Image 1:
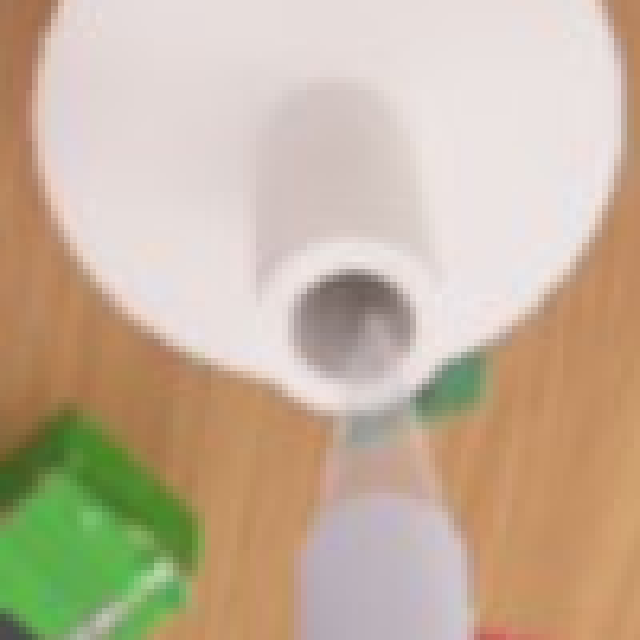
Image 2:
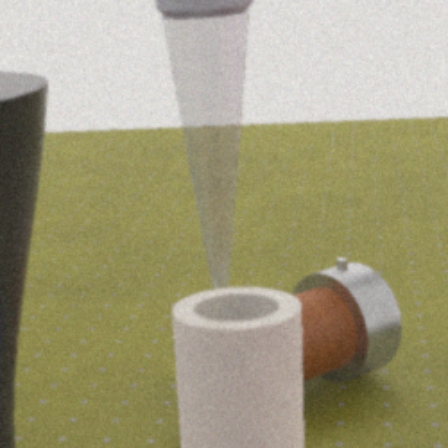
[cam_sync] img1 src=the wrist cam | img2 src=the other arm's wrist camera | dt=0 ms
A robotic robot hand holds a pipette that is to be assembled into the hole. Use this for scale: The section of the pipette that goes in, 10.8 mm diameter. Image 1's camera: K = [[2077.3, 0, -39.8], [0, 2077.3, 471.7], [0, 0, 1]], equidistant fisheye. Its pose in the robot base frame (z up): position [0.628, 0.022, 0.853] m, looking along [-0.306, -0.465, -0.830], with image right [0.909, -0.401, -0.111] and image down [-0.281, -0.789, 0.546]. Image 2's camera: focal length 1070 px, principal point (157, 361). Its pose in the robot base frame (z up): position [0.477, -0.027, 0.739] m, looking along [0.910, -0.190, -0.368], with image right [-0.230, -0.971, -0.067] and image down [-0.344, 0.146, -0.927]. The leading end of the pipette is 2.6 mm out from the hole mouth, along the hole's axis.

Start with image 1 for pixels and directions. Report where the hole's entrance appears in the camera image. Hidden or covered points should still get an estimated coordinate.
(352, 327)
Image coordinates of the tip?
(372, 320)
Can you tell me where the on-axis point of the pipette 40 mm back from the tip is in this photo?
(382, 594)
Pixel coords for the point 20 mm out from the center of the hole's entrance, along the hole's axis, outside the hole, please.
(364, 449)
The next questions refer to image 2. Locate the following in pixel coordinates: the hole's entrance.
(236, 307)
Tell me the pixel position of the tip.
(220, 285)
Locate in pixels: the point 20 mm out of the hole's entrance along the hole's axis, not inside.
(230, 158)
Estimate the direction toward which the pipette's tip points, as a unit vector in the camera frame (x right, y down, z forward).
[0.08, 0.91, 0.40]
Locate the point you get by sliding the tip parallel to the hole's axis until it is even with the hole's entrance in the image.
(221, 303)
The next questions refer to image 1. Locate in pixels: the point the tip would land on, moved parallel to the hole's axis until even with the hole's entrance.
(370, 306)
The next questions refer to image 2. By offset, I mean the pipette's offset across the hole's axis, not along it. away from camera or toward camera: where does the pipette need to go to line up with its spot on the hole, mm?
toward camera, 2 mm
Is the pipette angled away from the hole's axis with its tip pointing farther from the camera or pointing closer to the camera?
Farther
